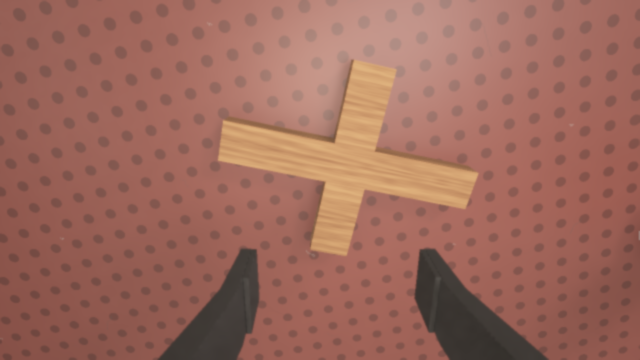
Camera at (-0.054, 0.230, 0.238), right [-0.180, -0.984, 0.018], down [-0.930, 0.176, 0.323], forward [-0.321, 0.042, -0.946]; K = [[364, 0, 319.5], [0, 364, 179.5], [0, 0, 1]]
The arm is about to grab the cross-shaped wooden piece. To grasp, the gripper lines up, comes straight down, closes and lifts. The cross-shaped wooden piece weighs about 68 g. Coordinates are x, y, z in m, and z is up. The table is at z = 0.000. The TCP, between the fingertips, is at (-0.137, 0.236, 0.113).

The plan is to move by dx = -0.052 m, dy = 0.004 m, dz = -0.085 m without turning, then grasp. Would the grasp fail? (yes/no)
yes

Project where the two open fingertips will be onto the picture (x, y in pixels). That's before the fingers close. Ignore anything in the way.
(289, 268) and (384, 268)

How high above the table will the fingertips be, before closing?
0.028 m
